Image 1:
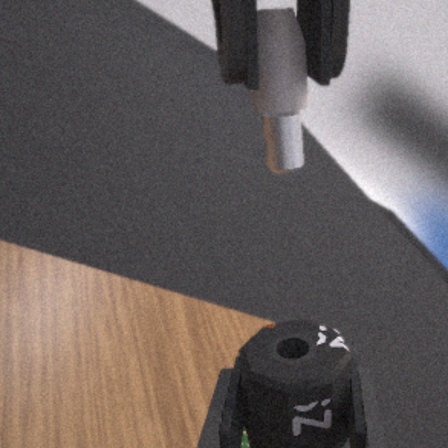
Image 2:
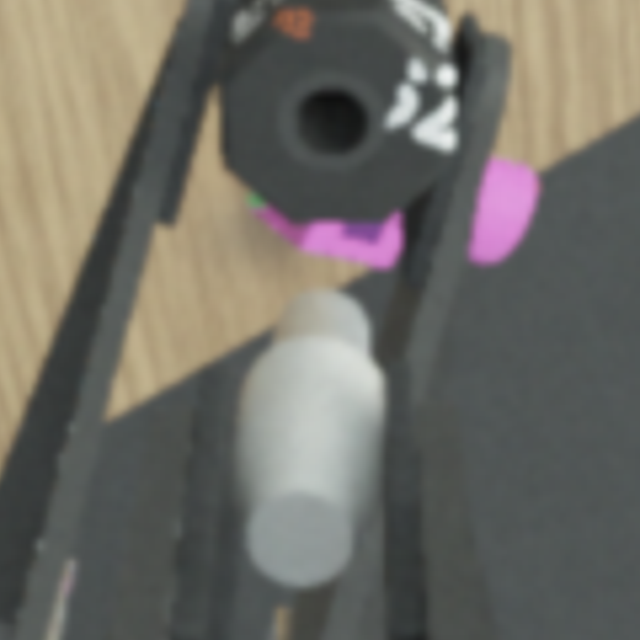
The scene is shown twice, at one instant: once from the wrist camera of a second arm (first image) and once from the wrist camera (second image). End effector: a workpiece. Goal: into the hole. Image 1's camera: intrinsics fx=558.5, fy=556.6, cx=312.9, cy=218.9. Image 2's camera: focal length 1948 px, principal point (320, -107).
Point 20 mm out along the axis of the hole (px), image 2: (328, 204)
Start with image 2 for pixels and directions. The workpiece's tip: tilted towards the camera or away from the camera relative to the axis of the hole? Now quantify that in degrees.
Away, 4.4°
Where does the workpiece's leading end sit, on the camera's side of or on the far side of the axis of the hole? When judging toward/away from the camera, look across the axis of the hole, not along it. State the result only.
Camera's side
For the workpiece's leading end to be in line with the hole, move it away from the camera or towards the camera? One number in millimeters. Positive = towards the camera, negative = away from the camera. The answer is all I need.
-2.4
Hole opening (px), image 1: (292, 348)
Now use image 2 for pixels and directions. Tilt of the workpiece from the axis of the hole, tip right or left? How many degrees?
Right, 1.7°
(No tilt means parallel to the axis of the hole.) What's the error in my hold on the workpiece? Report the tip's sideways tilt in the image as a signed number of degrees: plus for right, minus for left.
1.7°
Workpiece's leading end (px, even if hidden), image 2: (322, 325)
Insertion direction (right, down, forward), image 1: [0.01, 0.91, 0.42]
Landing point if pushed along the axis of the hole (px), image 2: (331, 102)
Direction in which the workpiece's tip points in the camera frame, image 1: [0.05, 0.93, 0.35]
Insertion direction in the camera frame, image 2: [0.02, -0.32, 0.95]
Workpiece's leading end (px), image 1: (285, 170)
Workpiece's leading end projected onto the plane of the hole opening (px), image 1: (290, 342)
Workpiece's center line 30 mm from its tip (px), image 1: (275, 29)
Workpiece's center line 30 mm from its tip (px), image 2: (303, 508)
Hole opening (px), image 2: (331, 121)
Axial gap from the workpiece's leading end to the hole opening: 47.8 mm
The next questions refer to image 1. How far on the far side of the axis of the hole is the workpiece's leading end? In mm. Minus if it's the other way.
2.3
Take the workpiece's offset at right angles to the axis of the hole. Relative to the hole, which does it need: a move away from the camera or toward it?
toward
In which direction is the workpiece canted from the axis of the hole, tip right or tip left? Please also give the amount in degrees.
Right, 2.4°
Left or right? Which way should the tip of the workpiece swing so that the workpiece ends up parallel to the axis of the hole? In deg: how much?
Left, 2.4°
